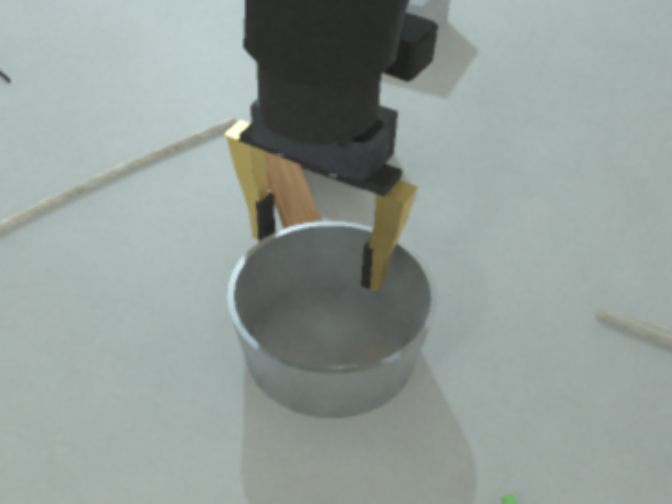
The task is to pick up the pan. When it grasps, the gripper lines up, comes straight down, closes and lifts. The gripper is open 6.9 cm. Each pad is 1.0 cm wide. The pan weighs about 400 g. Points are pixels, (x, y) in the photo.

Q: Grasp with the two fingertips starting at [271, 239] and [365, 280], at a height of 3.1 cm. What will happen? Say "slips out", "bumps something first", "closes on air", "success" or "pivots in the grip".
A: pivots in the grip
